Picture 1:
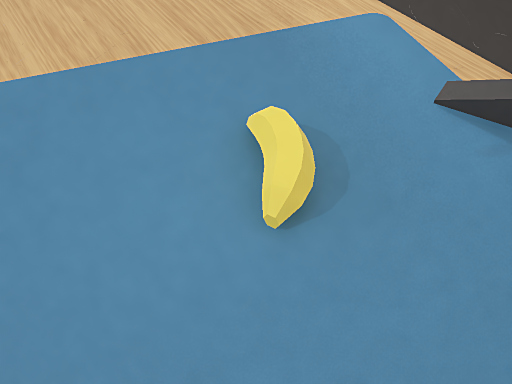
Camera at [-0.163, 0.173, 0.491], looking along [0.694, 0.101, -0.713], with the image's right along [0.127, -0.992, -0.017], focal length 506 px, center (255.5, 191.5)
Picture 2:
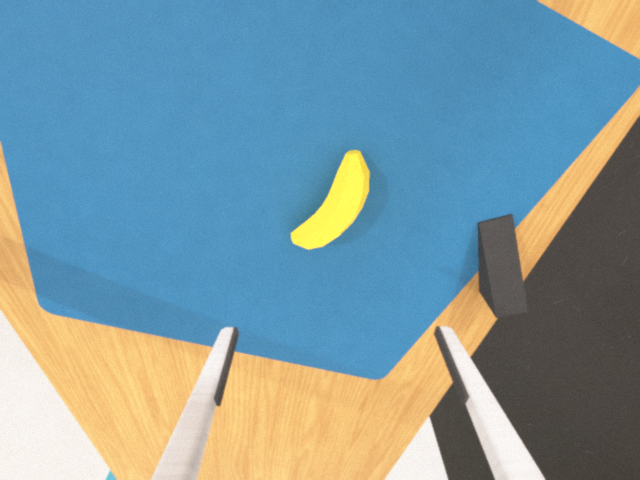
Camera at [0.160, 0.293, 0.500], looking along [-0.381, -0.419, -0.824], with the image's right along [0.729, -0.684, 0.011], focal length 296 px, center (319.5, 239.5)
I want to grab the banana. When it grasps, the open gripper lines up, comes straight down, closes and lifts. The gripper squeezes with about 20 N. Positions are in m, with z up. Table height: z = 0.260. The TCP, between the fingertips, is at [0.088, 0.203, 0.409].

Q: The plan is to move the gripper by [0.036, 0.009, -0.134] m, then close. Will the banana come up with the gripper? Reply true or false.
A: false
